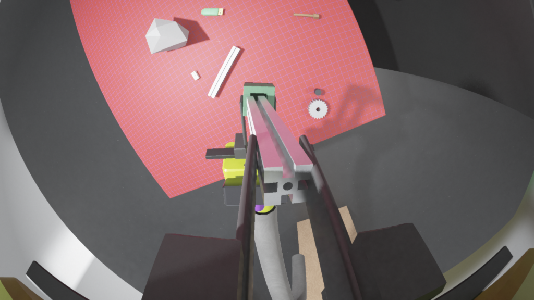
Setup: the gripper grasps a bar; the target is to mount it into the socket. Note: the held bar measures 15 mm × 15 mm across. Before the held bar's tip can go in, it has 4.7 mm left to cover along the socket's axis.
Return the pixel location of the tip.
[255, 104]
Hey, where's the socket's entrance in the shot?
[258, 101]
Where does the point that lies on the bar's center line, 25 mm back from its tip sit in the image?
[258, 111]
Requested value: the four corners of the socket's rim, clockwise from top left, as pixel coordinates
[250, 92], [268, 93], [267, 110], [249, 109]
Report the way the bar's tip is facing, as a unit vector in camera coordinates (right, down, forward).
[-0.14, -0.43, 0.89]
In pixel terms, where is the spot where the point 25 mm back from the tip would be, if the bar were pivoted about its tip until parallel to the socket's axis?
[256, 112]
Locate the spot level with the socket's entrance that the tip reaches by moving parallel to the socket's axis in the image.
[255, 103]
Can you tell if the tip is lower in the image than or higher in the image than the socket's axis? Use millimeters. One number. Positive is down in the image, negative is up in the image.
1.4
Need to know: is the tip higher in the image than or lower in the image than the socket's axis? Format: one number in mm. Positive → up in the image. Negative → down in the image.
-1.4
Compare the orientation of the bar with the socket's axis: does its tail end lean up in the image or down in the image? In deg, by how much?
1° up
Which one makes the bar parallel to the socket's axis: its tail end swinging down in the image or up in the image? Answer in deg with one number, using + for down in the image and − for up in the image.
1
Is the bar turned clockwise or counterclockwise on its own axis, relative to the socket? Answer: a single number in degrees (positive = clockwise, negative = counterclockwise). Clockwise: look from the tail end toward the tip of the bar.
-2
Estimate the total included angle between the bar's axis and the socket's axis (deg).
4
